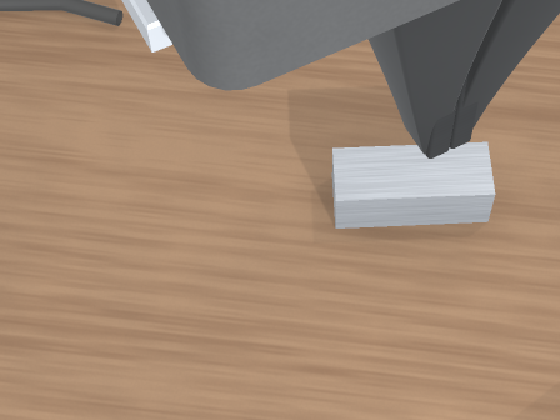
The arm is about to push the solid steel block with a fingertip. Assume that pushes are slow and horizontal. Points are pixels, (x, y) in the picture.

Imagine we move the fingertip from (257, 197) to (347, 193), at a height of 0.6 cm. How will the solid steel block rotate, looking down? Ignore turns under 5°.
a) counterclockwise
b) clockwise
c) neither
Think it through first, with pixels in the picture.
In the picture, it goes mostly right.
The center of mass is at (411, 185). Projected to the push's height, it's at (410, 191).
The push's line passes through the center of mass.
Pushing right, through the center of mass, slides it with almost no turn.
Answer: c
